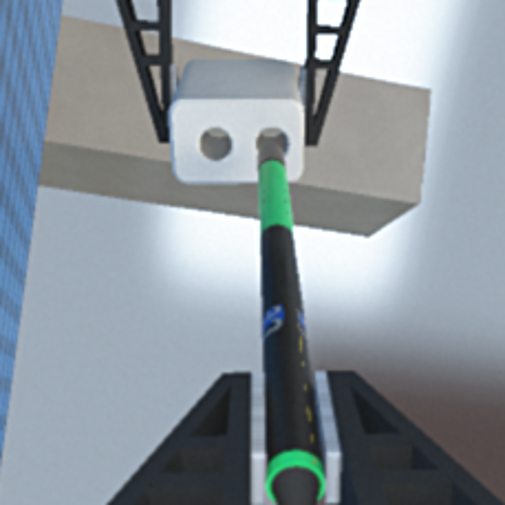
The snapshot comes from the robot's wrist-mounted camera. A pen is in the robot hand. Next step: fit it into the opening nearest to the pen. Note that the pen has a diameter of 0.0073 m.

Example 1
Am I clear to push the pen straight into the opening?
Yes. It's lined up and straight, so slide it straight in.
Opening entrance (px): (272, 145)
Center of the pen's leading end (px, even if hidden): (270, 156)
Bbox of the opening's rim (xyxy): [255, 128, 288, 161]
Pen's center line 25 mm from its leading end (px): (273, 186)
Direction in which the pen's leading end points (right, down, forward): [-0.04, -0.51, 0.86]
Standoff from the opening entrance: 10.8 mm
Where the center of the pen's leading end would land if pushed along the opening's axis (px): (270, 144)
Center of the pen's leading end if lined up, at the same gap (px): (272, 156)
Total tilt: 0°
